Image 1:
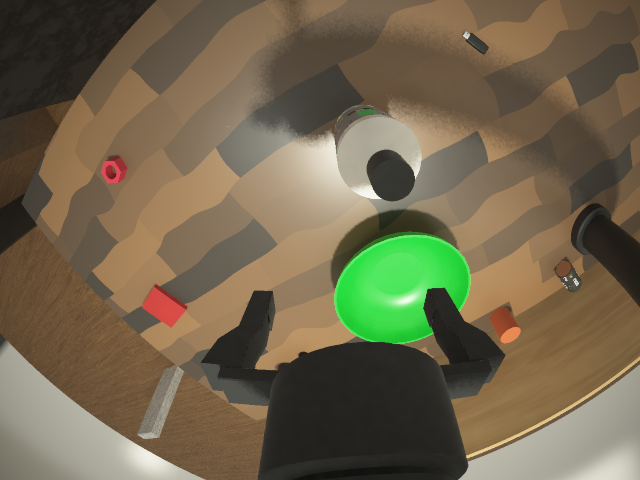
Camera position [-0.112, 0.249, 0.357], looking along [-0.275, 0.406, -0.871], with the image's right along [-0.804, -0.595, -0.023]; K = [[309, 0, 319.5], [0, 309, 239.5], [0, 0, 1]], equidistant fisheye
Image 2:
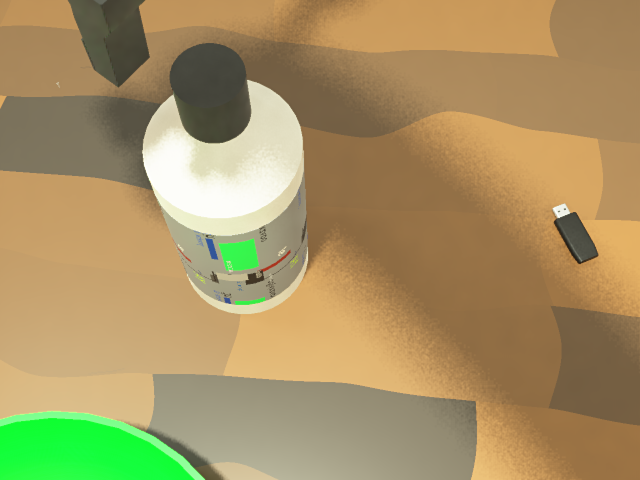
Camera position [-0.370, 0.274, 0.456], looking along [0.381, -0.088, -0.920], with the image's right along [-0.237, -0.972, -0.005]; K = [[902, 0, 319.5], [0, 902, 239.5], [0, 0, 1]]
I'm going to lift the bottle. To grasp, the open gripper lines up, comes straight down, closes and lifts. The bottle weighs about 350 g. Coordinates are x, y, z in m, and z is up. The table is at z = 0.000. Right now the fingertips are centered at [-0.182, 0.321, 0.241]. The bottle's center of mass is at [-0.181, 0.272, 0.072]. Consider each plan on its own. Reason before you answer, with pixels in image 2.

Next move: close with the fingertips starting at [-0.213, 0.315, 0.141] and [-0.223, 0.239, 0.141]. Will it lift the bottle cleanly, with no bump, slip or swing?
Open fingertips: [125, 218] and [322, 198]
Their height above the table: 0.141 m
Way in: clear.
Between the pads: nothing. They close 0.012 m to the side of it.
Answer: No.

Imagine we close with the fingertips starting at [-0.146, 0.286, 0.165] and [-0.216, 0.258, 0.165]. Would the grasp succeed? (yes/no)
Open fingertips: [157, 23] and [266, 164]
Their height above the table: 0.165 m
Way in: clear.
The fingers overlap it by 0.011 m from their tips.
Width at the pads: 0.027 m
Once gripped, the pads press on it head-on.
Weight: about 350 g
Center of mass: [234, 198], 0.001 m horizontally from the middle of where it's gripped
The pads can hold that.
Answer: yes

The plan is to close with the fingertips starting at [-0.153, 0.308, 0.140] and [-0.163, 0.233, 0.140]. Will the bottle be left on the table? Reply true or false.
Open fingertips: [118, 86] and [301, 68]
Their height above the table: 0.140 m
Way in: clear.
The fingers overlap it by 0.005 m from their tips.
They meet a corner or a slope.
That's too steep for friction to hold.
Answer: true

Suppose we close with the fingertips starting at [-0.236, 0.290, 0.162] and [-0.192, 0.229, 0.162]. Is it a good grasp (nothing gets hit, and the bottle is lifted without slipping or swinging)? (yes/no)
Open fingertips: [190, 236] and [328, 96]
Their height above the table: 0.162 m
Way in: clear.
Between the pads: nothing. They close 0.014 m to the side of it.
Answer: no
